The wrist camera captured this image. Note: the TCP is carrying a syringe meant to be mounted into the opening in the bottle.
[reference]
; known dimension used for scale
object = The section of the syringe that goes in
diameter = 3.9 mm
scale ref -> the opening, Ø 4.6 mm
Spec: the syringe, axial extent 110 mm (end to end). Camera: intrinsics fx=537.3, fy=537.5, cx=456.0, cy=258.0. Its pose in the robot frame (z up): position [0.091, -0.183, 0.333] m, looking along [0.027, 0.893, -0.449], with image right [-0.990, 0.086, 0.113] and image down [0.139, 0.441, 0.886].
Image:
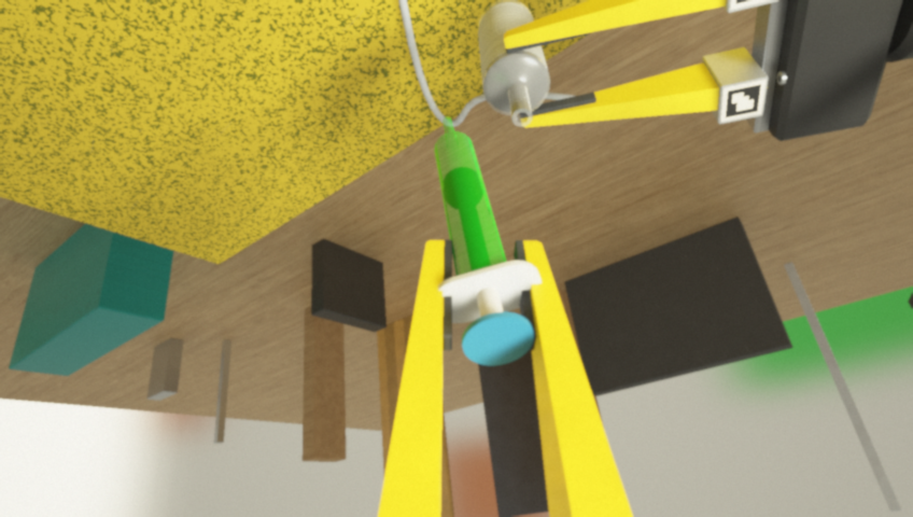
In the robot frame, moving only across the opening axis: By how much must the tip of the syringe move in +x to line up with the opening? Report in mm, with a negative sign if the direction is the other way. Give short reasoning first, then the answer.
Move right ≈ 28.3 mm, along [-1.00, -0.02, 0.07]
Move away from the camera ≈ 2.8 mm, along [0.01, 0.94, 0.33]
x: 28.3 × -1.0 + 2.8 × 0.01 = -28.3 mm
Answer: -28.3
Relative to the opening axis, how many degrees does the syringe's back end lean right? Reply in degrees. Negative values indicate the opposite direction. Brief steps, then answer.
Tip at (447, 120)
50 mm back along its center line: (463, 192)
If it were straight, that would be at (446, 203)
The difference has a component of 19.0 px right
At about 3.24 px/mm, that's 19.0 / 3.24 = 5.9 mm
Its back end leans asin(5.9 / 50) = 7° that way, so its tip points left
Answer: 7
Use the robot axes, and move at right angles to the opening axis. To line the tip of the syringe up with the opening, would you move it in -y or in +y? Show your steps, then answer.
Move right ≈ 28.3 mm, along [-1.00, -0.02, 0.07]
Move away from the camera ≈ 2.8 mm, along [0.01, 0.94, 0.33]
y: 28.3 × -0.02 + 2.8 × 0.94 = 2.1 mm
Answer: +y
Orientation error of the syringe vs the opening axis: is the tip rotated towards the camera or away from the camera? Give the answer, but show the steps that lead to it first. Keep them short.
Tip at (447, 120)
50 mm back along its center line: (463, 192)
If it were straight, that would be at (446, 203)
The difference has a component of 8.2 px towards the camera
At about 2.58 px/mm, that's 8.2 / 2.58 = 3.2 mm
Its back end leans asin(3.2 / 50) = 4° that way, so its tip points away from the camera
Answer: Away
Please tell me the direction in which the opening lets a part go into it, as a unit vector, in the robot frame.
[-0.07, 0.33, -0.94]
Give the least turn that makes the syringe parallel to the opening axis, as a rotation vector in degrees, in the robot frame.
[-4, 6, 2]
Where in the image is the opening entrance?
(522, 117)
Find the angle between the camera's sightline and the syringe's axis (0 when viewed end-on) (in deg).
26
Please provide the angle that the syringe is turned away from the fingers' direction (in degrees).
8
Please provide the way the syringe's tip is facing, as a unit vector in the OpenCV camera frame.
[-0.12, -0.64, 0.76]
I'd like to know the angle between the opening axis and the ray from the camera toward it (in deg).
31
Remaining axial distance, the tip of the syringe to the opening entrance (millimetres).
1.1 mm
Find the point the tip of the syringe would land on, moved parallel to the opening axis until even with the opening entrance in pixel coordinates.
(447, 118)
